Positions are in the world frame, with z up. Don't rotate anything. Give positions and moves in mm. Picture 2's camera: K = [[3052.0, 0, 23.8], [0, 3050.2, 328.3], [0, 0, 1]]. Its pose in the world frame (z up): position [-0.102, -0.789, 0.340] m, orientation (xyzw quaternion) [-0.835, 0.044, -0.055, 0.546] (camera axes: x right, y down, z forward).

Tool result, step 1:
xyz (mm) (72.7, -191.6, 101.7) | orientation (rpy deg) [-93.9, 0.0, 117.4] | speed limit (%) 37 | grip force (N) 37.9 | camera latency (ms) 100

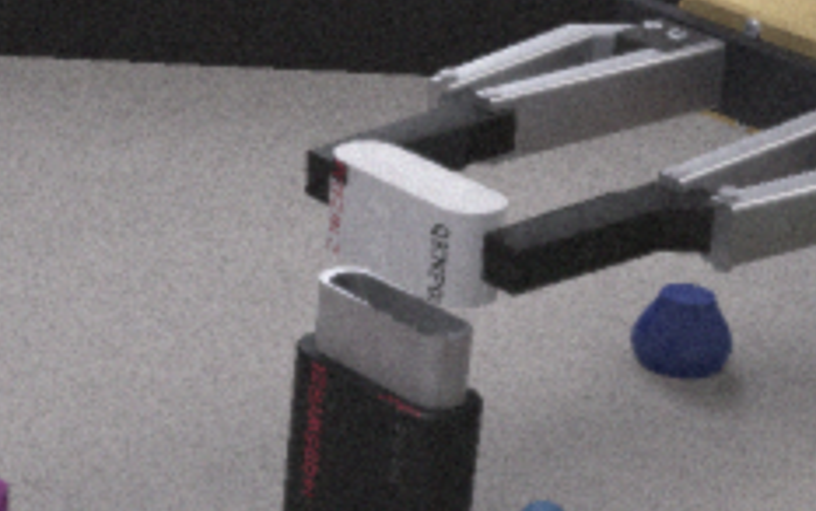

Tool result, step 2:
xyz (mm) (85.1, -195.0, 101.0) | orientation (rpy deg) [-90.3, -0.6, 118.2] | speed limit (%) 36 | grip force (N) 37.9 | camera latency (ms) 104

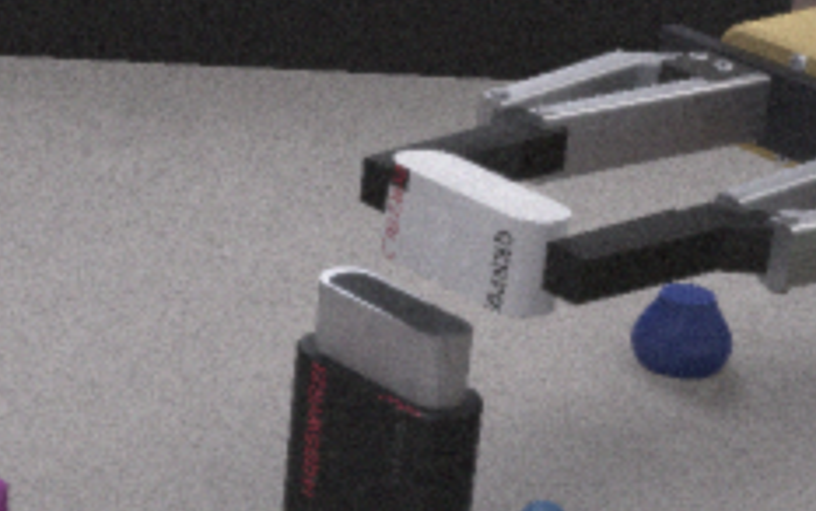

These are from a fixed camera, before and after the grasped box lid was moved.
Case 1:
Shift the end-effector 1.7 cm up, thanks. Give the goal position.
(85.1, -195.0, 118.0)

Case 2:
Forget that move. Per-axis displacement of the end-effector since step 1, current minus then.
(12.4, -3.4, -0.7)
